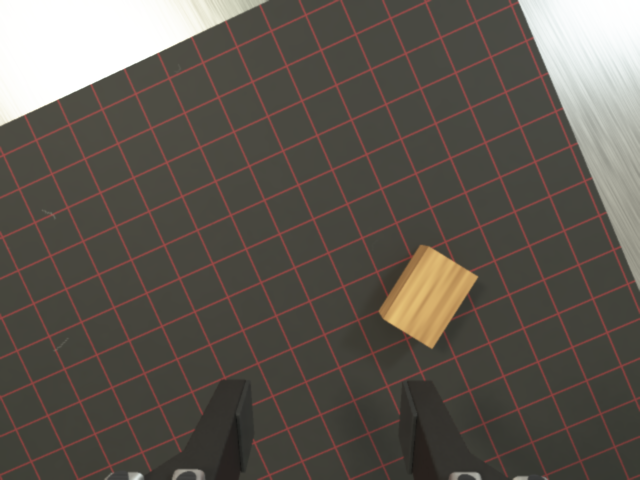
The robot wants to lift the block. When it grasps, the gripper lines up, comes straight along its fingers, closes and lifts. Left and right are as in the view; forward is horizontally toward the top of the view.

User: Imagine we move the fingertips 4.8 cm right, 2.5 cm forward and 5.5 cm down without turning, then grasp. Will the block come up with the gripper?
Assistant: Yes.

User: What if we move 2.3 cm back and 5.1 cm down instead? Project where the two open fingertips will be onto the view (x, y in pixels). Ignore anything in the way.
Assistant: [275, 401] and [377, 401]

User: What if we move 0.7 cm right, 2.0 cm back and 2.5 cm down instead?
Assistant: [282, 425] and [402, 426]

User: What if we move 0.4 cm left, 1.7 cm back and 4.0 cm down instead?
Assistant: [262, 399] and [371, 400]
